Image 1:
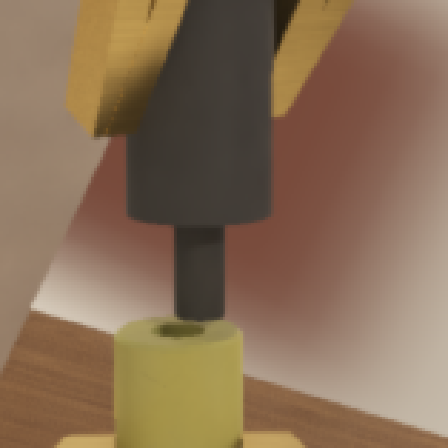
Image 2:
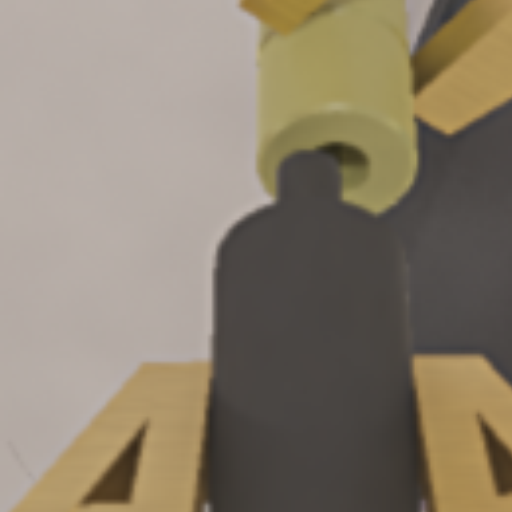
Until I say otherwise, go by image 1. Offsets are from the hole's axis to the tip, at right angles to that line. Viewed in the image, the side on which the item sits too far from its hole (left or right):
Right

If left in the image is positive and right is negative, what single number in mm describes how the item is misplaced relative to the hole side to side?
-1.9 mm

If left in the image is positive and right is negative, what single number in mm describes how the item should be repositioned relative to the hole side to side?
+1.9 mm

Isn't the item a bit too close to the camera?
No

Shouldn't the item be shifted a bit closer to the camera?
Yes

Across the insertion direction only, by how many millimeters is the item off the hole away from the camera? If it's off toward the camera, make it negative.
+0.8 mm
